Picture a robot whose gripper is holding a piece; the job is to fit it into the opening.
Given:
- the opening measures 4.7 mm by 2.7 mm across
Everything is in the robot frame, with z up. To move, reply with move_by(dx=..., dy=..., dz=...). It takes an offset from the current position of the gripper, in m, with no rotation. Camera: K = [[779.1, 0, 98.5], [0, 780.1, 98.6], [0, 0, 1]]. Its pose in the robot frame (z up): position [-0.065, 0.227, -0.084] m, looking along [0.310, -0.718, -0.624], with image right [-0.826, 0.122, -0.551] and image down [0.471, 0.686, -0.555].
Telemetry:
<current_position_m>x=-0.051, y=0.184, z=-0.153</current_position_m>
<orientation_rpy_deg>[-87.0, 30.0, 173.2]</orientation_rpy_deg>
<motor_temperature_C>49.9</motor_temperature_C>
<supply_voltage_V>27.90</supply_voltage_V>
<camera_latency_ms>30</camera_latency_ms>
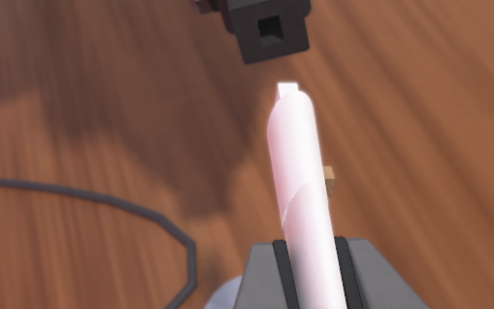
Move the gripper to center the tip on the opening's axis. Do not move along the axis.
move_by(dx=0.000, dy=0.000, dz=0.002)

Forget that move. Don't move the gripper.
move_by(dx=0.000, dy=0.000, dz=0.000)
